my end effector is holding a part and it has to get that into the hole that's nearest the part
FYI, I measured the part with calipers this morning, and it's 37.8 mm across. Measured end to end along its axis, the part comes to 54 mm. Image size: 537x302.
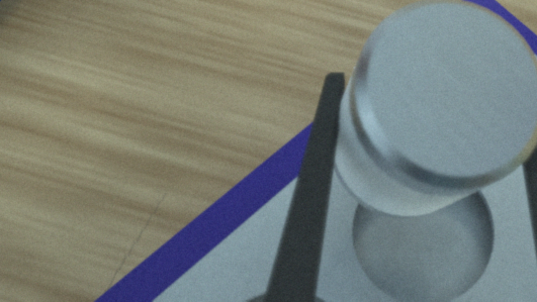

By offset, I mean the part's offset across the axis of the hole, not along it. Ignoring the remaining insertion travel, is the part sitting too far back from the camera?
Yes.
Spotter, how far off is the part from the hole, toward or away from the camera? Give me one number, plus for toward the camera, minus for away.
-13.0 mm
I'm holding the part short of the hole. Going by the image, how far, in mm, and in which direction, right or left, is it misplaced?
12.4 mm, left
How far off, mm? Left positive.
12.4 mm
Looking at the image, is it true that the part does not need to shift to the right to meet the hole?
No
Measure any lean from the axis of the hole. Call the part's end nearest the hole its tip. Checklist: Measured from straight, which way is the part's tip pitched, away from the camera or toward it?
The tip is pitched 5.9° away from the camera.
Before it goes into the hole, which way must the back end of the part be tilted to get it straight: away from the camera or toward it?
The back end must be tilted 5.9° away from the camera.
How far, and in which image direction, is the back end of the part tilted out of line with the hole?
9.3° to the right
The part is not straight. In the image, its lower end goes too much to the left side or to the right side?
left
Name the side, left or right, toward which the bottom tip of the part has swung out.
left
